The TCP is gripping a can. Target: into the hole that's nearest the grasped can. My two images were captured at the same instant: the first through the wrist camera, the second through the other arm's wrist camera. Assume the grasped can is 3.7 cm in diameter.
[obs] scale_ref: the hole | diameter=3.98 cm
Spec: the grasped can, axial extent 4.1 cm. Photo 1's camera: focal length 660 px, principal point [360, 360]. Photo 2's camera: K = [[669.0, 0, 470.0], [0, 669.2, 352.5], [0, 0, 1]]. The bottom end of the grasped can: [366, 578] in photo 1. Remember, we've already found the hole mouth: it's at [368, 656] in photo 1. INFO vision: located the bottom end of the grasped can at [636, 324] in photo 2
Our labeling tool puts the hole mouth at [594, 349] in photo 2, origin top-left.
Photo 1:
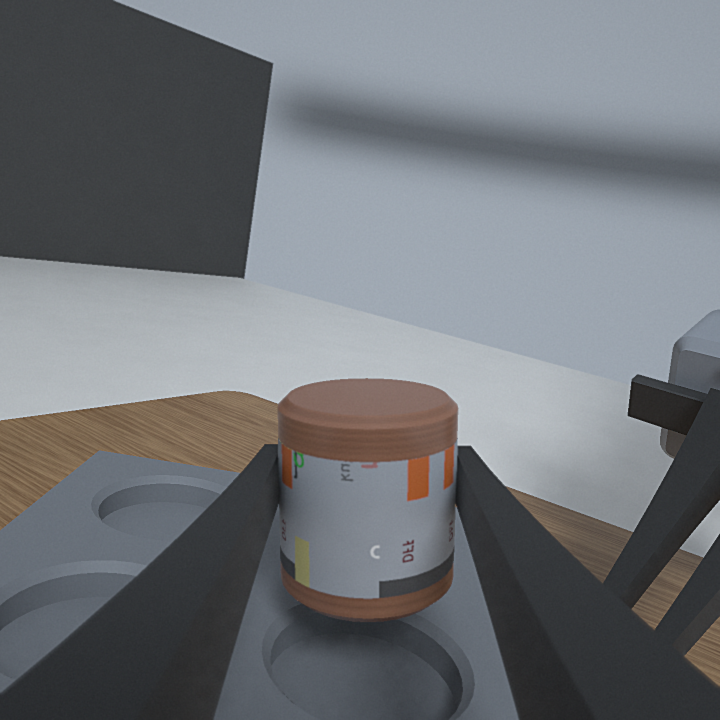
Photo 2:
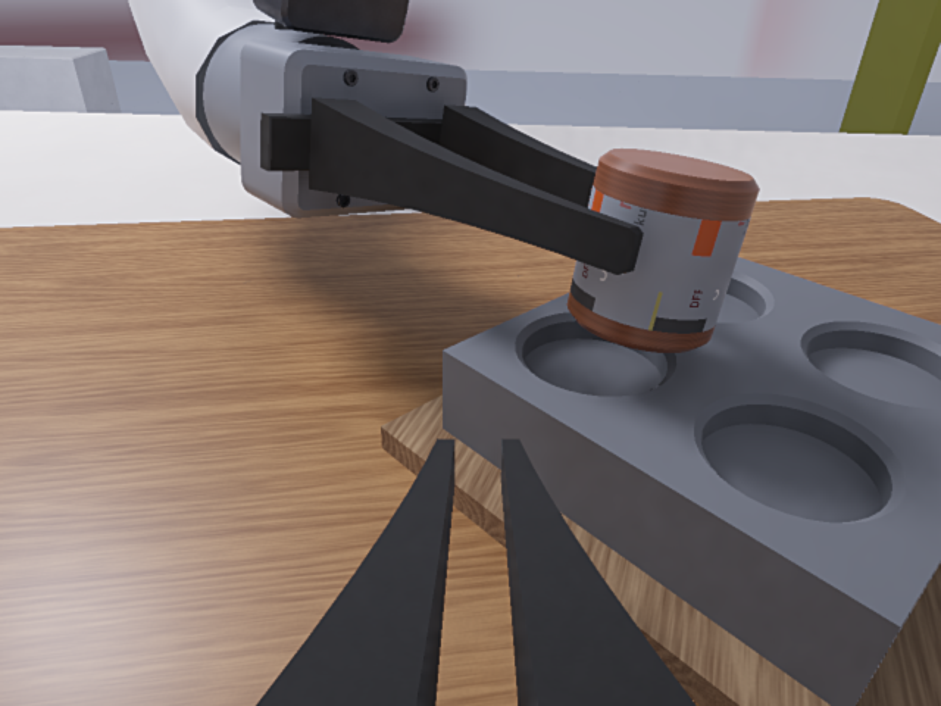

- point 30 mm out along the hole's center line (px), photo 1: [394, 520]
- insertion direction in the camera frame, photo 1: [-0.16, 0.97, 0.18]
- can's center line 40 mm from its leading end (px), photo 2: [678, 167]
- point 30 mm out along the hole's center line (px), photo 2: [608, 248]
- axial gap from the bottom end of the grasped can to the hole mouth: 11 mm
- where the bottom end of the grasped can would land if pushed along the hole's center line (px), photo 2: [629, 361]
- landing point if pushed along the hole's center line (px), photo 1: [358, 626]

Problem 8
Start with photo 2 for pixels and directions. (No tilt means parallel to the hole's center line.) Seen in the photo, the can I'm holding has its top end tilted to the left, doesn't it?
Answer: No

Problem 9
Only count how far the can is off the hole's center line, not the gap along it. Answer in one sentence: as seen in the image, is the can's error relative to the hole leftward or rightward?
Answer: Its error is rightward.

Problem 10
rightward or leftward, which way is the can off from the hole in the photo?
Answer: rightward

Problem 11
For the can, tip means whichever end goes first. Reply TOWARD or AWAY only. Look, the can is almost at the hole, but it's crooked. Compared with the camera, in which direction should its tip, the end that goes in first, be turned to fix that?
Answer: AWAY

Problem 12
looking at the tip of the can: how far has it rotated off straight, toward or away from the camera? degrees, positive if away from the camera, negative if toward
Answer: -8°

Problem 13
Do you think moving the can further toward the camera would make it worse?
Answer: Yes

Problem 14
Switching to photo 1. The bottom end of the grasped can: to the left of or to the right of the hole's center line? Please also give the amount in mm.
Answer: left, 3 mm

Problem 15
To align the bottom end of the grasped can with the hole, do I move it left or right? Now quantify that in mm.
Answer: right, 3 mm
